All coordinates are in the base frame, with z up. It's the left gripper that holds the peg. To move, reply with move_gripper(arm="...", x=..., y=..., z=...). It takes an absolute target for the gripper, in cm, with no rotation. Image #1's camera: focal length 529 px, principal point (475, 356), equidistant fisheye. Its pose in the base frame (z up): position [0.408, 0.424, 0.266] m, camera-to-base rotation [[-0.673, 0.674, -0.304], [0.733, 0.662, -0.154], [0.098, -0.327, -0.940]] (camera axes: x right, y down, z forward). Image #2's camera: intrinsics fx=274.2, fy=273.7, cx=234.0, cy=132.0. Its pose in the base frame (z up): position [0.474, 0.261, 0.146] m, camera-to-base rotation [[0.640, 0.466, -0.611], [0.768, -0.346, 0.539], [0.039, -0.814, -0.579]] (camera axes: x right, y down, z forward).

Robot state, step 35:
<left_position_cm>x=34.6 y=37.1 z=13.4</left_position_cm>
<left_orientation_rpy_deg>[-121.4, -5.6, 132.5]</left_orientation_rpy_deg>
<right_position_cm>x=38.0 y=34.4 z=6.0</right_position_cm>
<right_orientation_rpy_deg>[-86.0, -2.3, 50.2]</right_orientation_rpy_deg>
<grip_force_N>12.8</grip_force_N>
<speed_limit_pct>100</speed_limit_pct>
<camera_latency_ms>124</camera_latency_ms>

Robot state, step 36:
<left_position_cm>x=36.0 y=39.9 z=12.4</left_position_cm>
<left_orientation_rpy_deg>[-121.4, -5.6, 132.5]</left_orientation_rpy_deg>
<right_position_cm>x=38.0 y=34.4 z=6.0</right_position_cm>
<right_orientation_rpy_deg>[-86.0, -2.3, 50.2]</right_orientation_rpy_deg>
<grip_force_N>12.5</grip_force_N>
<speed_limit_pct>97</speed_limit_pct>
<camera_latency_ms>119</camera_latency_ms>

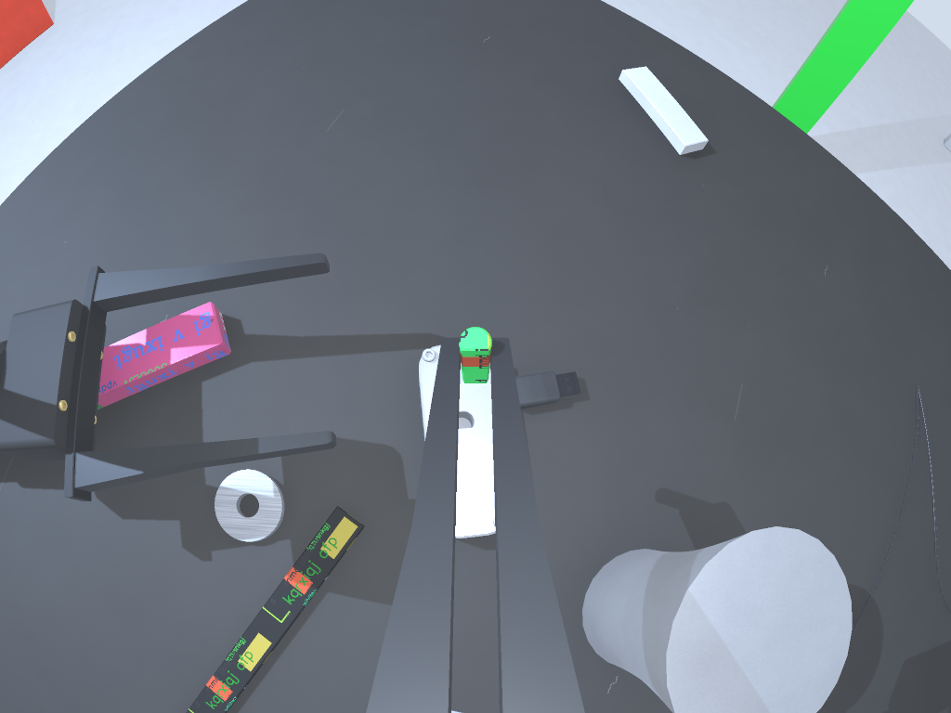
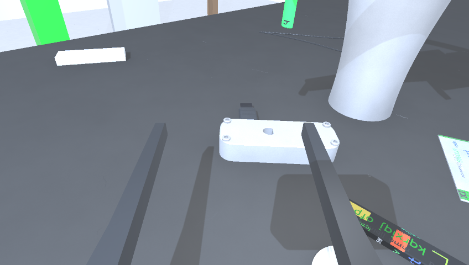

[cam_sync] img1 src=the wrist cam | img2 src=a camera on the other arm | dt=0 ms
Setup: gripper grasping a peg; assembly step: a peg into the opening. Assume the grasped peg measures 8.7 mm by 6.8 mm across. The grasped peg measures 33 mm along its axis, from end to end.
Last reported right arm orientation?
[-86.0, -2.3, 50.2]
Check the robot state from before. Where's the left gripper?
x=36.0 y=39.9 z=12.4
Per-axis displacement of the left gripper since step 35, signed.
x=1.4 y=2.8 z=-1.0
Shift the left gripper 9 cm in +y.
move_gripper(arm="left", x=36.0, y=48.9, z=12.4)
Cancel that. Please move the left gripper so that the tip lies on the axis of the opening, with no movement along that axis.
move_gripper(arm="left", x=35.6, y=39.9, z=12.4)
